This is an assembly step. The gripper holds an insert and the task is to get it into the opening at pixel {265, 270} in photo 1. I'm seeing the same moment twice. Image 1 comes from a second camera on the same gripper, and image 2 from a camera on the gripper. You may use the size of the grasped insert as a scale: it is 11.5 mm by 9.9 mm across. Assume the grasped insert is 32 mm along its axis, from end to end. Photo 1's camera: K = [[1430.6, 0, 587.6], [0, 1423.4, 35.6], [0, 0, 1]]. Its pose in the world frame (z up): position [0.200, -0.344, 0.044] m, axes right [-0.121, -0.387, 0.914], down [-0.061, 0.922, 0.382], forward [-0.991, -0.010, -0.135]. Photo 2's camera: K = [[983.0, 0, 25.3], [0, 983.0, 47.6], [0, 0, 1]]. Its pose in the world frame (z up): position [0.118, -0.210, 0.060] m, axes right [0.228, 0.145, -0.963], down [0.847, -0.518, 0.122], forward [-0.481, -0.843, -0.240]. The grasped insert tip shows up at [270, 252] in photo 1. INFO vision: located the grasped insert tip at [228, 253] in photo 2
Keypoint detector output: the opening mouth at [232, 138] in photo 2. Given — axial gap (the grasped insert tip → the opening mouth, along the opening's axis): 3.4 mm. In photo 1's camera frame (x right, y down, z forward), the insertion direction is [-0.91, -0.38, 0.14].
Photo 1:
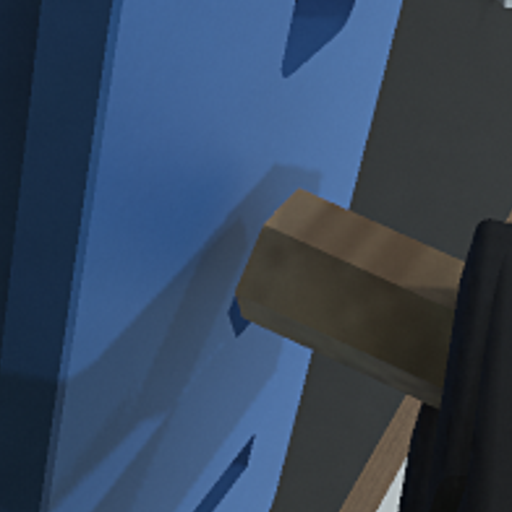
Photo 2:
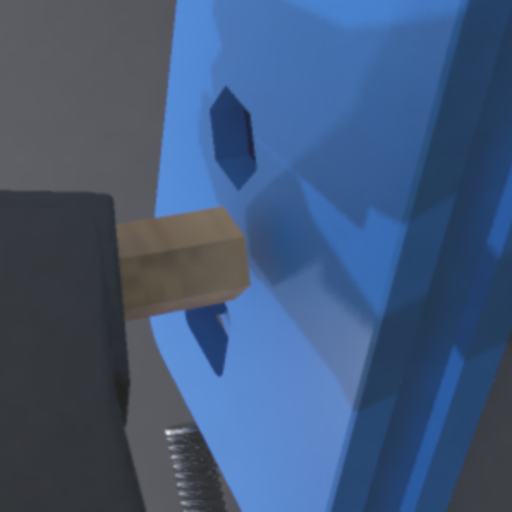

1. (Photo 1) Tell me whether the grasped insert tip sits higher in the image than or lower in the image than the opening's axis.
Higher
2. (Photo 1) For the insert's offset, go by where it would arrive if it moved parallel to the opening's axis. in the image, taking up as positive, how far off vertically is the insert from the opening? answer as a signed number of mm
+1.5 mm
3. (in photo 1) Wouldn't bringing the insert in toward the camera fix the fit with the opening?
No
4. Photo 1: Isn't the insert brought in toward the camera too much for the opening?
Yes
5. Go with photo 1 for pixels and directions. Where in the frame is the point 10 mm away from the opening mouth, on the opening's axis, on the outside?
[365, 315]
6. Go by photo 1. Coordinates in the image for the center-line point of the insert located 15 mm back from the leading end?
[437, 329]
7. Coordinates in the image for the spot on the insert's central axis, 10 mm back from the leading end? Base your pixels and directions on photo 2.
[151, 267]
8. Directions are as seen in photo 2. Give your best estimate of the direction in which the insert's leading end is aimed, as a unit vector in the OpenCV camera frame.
[0.96, -0.12, 0.24]
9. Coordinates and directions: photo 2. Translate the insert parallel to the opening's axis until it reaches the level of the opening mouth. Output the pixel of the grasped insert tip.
[254, 248]
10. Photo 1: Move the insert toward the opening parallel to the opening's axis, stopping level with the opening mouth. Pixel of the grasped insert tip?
[233, 235]
